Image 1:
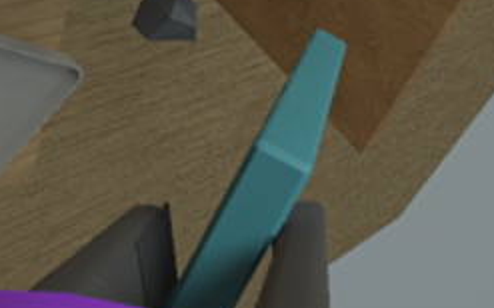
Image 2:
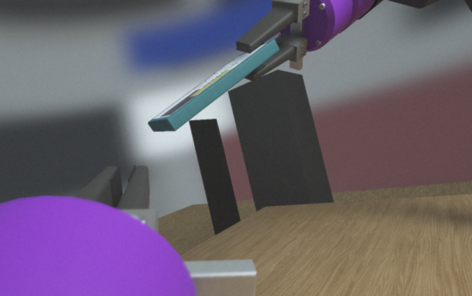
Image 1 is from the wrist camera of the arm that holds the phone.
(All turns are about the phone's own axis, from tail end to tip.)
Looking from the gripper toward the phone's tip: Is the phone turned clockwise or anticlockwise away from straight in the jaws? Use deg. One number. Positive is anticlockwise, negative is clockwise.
-31
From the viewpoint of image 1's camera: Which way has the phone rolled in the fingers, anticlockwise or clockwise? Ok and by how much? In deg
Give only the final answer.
31 degrees clockwise
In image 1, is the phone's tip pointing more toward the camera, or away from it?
away
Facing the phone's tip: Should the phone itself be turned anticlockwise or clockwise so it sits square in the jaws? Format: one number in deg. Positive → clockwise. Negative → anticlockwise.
31
